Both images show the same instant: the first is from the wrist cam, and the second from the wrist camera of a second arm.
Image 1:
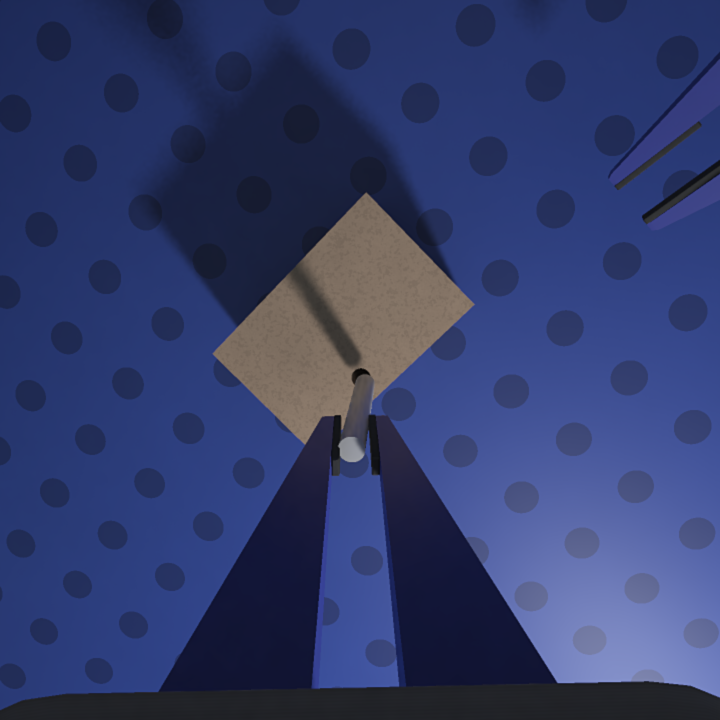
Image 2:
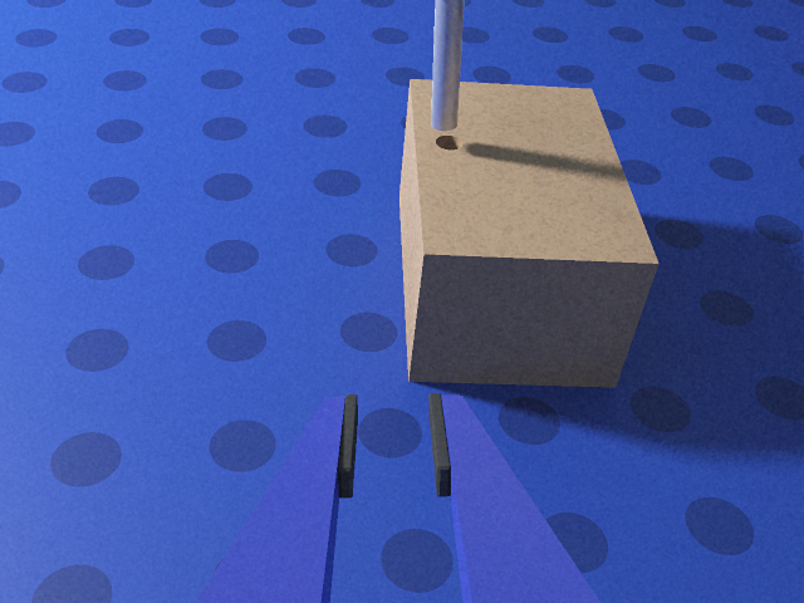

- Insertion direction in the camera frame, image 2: [-0.08, 0.74, 0.67]
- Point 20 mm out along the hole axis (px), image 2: (456, 84)
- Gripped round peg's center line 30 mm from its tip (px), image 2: (448, 29)
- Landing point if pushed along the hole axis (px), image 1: (366, 380)
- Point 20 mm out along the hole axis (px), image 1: (356, 388)

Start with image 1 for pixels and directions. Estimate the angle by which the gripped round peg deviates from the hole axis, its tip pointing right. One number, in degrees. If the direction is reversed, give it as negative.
-1

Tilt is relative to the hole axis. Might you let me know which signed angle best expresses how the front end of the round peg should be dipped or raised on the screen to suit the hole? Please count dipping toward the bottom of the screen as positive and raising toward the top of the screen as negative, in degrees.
+4°

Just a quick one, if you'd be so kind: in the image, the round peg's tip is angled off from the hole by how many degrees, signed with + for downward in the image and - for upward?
-4°

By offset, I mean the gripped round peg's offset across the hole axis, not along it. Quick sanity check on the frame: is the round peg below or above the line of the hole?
Below

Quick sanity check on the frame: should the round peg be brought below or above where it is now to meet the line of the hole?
Above
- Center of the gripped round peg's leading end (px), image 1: (365, 383)
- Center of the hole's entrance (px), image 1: (361, 377)
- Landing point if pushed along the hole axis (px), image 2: (441, 143)
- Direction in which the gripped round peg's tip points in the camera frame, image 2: [-0.01, 0.77, 0.64]
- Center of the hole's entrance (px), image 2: (449, 142)
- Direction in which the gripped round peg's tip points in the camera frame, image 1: [0.07, -0.24, 0.97]
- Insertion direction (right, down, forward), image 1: [0.09, -0.17, 0.98]
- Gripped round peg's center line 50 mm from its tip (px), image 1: (356, 428)
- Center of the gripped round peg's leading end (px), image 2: (444, 124)
